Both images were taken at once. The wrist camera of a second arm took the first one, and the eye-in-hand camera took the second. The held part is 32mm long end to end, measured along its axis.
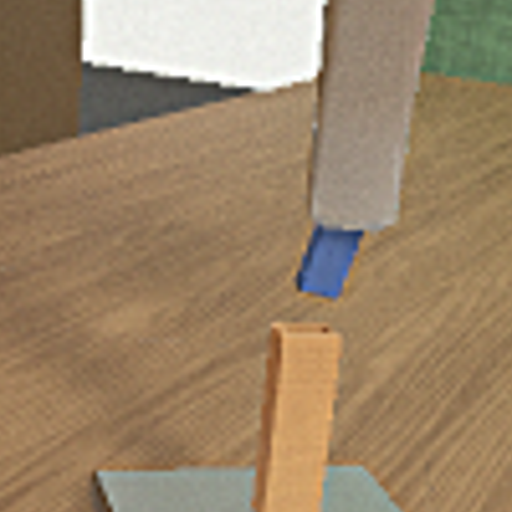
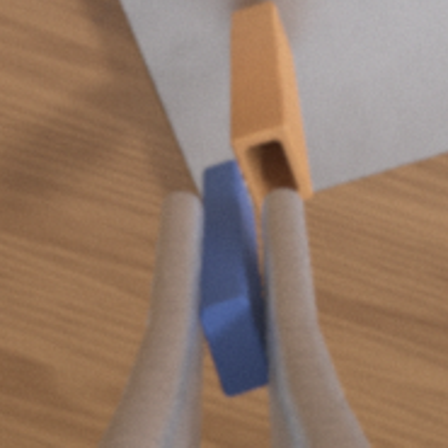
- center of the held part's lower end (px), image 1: (315, 290)
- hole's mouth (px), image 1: (306, 329)
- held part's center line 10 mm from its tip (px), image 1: (333, 244)
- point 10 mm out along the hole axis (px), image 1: (312, 279)
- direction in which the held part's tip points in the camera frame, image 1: [-0.32, 0.88, 0.36]
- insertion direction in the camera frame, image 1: [-0.09, 0.94, 0.33]
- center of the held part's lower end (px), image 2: (228, 194)
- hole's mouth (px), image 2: (271, 170)
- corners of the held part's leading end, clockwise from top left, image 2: (200, 168), (235, 157), (255, 219), (221, 231)
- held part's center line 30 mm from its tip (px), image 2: (235, 336)
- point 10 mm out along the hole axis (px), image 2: (275, 221)
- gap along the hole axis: 6.1 mm
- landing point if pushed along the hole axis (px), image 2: (228, 164)
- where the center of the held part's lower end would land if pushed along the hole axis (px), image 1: (312, 320)
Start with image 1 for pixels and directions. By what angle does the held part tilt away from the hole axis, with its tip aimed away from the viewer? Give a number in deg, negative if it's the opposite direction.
1
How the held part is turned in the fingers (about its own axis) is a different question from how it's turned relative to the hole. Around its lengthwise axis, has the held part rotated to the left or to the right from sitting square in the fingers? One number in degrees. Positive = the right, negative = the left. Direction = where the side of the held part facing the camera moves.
16
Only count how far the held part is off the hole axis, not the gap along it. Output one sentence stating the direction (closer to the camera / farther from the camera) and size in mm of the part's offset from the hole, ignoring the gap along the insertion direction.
The part is 5.9 mm farther from the camera.
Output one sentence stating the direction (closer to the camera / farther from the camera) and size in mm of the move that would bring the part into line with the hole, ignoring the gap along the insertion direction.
Move it 5.9 mm closer to the camera.
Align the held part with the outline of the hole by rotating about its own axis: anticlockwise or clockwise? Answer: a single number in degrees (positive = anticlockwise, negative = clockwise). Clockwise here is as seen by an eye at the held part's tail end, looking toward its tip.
2
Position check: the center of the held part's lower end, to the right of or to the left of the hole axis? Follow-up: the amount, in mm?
right, 0.9 mm
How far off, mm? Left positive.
-0.9 mm
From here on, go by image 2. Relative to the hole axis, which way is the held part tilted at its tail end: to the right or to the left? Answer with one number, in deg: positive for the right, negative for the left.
2
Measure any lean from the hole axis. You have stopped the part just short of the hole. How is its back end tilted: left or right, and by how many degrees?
Right, 2°
